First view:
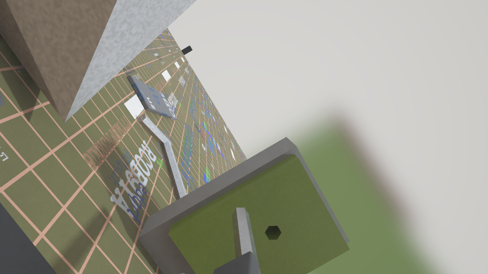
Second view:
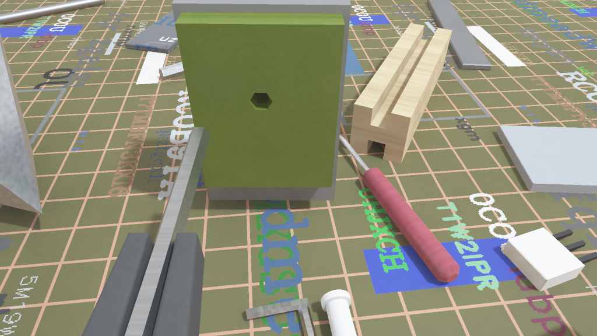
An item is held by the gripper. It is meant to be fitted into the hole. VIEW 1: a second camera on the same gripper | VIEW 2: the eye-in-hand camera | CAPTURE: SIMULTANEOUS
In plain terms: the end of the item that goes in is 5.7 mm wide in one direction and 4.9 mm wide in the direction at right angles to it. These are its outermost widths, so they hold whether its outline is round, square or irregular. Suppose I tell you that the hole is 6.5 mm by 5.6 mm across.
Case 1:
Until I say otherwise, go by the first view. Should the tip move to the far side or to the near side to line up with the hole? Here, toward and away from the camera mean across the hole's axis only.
far side
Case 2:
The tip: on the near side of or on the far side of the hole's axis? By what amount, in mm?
14 mm to the near side
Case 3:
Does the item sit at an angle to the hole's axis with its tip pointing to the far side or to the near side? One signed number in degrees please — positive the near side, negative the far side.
0.0
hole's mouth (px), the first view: (272, 232)
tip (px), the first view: (240, 214)
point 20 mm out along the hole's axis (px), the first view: (282, 261)
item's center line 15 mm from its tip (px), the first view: (243, 234)
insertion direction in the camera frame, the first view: [-0.08, -0.18, 0.98]
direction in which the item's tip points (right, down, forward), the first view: [-0.08, -0.18, 0.98]
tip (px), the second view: (200, 133)
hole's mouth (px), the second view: (261, 101)
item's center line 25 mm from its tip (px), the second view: (181, 197)
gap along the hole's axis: 8 mm
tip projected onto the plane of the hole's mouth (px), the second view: (205, 116)
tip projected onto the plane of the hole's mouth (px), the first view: (238, 204)
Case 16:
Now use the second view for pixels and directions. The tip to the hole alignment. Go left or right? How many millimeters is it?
14 mm right
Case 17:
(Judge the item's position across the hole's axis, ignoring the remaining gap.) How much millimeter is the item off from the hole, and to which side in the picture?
14 mm to the left
